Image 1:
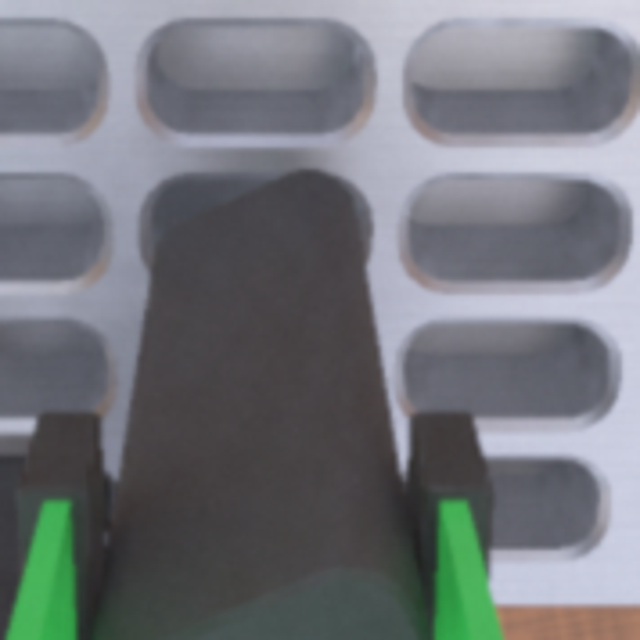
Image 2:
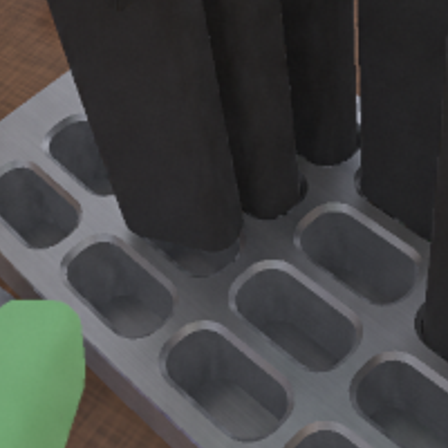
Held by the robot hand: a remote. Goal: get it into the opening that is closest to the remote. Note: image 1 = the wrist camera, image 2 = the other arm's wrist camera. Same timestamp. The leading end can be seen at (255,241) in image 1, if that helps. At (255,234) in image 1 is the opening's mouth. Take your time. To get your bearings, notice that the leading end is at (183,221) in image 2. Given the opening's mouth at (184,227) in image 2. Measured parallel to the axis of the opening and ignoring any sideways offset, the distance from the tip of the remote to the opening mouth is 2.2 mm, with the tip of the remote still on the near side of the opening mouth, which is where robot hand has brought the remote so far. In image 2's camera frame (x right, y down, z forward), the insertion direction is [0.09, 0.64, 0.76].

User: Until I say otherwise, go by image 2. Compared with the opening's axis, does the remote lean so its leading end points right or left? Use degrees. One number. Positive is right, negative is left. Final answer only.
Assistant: 0
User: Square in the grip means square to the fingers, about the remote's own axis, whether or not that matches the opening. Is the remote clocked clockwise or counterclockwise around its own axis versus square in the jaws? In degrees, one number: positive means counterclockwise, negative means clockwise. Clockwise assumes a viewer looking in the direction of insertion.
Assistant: 26
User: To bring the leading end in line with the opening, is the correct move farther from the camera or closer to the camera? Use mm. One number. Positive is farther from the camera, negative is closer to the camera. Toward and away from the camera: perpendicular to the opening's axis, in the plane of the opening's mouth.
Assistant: -0.2
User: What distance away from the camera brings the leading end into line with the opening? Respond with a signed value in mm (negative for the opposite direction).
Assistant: -0.2
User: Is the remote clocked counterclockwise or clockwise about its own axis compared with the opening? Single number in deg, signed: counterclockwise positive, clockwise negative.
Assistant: 26
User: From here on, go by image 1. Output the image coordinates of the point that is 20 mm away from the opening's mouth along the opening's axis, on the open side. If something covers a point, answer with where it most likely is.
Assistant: (255,281)
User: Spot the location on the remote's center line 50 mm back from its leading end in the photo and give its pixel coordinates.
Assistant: (255,377)
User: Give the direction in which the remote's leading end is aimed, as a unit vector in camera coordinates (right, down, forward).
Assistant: [0.00, -0.35, 0.94]
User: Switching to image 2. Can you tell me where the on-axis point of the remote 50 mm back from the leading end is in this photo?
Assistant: (145,80)
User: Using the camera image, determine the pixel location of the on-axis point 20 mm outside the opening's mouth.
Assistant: (170,177)
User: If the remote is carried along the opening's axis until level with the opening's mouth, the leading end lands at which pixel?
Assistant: (185,226)
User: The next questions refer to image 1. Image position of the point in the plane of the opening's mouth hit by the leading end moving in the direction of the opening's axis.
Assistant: (255,236)
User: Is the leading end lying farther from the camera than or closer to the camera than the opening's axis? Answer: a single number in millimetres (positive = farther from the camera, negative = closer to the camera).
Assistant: 0.4
